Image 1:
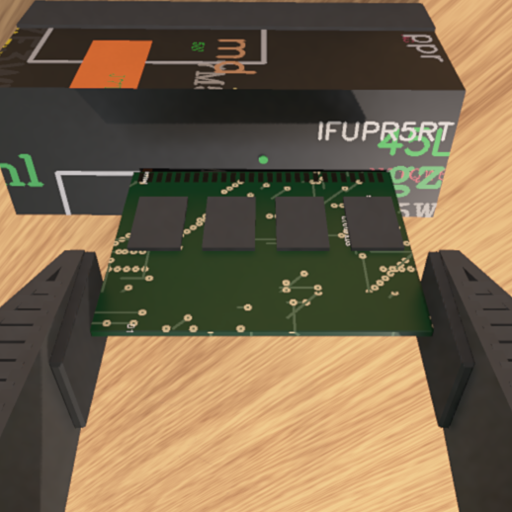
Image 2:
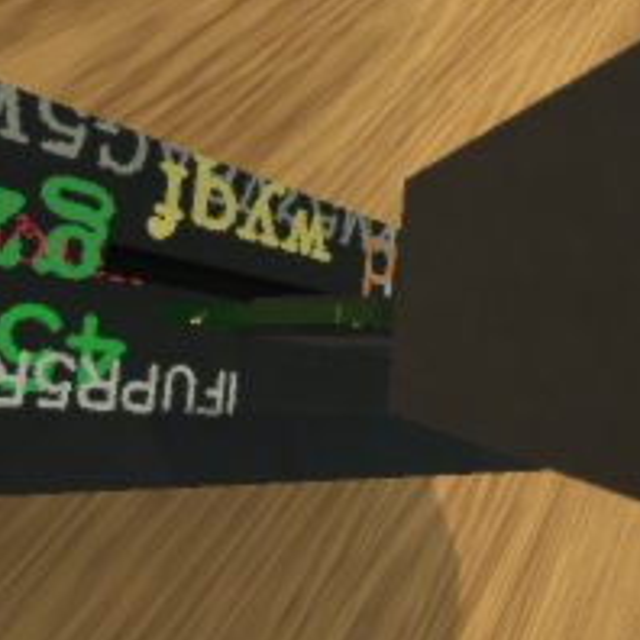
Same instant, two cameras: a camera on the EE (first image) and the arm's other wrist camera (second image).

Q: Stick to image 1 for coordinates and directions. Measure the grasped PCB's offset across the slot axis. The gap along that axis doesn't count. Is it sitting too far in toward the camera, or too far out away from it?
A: Too far in toward the camera
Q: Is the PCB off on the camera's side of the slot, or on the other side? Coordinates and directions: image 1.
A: the camera's side
